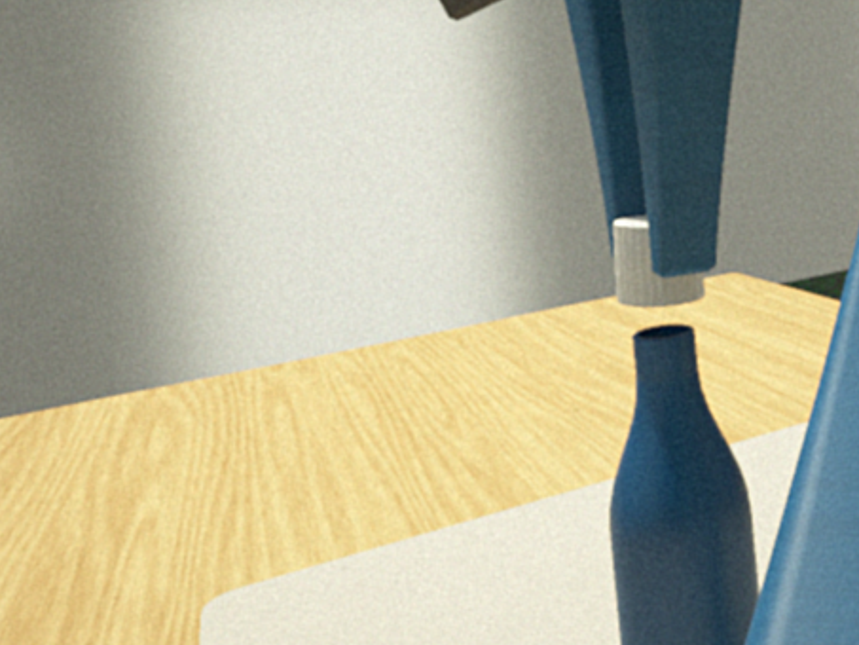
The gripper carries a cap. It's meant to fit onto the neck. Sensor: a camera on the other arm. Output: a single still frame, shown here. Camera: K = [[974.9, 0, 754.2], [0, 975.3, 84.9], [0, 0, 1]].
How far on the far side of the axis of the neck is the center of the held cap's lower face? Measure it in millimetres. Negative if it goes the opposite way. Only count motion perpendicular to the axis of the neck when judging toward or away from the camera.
-0.8
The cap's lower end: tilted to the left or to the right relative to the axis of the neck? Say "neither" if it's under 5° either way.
neither
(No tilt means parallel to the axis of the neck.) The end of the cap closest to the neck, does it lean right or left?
It leans left.
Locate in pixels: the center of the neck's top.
(663, 331)
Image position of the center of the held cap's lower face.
(661, 297)
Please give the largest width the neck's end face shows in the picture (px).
64
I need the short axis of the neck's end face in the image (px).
15
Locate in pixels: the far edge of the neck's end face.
(662, 324)
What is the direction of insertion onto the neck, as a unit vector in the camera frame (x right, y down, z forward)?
[0.09, 1.00, 0.00]
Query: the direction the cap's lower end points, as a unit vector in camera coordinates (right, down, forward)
[0.05, 1.00, 0.00]
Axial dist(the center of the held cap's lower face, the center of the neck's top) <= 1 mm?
no
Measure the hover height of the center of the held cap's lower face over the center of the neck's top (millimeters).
9.4
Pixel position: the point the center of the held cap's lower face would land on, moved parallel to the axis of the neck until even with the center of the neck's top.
(664, 332)
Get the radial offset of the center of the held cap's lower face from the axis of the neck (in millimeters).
0.9
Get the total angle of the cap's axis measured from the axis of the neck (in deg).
3
